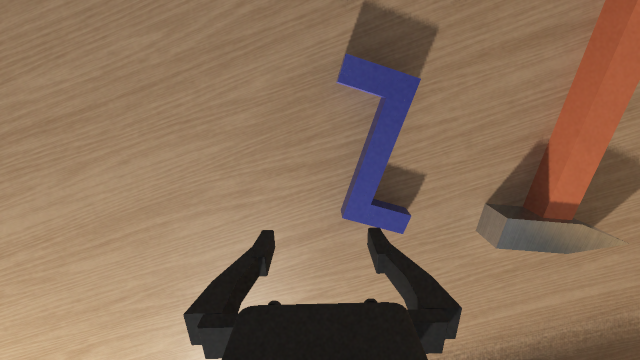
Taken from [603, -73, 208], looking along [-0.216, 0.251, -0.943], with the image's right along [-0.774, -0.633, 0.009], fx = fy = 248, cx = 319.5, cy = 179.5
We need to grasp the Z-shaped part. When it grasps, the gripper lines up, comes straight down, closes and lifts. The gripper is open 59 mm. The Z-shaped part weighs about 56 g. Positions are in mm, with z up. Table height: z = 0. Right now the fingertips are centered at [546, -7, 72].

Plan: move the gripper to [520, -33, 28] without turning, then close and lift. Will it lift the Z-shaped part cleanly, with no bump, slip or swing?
No

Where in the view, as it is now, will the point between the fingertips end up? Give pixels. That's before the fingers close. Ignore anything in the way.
[366, 203]
